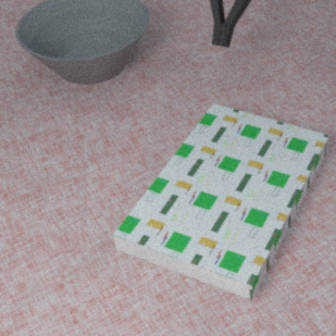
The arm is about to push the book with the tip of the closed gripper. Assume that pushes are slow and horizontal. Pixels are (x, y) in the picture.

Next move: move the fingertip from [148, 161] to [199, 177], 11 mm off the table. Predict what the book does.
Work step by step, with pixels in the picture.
In the picture, it goes mostly right.
The center of mass is at [230, 188].
The push's line passes through the center of mass.
Pushing right, through the center of mass, slides it with almost no turn.
Answer: It slides along with almost no turn.
